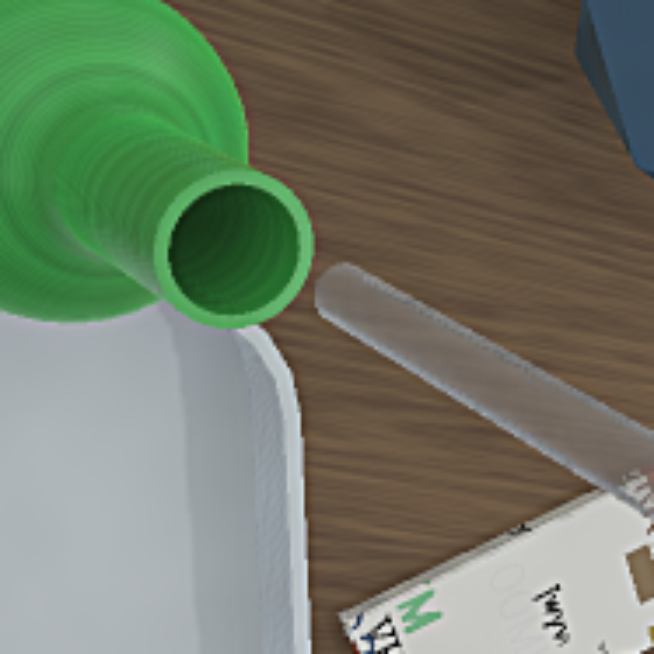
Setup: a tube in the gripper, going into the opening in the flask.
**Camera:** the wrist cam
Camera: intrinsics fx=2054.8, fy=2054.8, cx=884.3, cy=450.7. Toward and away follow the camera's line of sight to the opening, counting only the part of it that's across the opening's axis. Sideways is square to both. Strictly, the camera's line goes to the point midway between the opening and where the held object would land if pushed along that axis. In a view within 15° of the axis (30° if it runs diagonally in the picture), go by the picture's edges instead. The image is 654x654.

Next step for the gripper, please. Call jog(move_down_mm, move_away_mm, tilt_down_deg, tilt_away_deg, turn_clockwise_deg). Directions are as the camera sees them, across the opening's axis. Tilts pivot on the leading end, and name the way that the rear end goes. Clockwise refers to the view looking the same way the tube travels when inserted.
jog(1.7, 2.3, 0, 0, 0)
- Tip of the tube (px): (342, 293)
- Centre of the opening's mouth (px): (235, 250)
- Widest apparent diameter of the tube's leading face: 60 px
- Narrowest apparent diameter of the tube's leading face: 55 px
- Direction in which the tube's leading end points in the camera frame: [-0.61, -0.30, 0.73]
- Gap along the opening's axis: 27.6 mm
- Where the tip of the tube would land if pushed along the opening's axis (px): (225, 224)
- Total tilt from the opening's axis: 0°
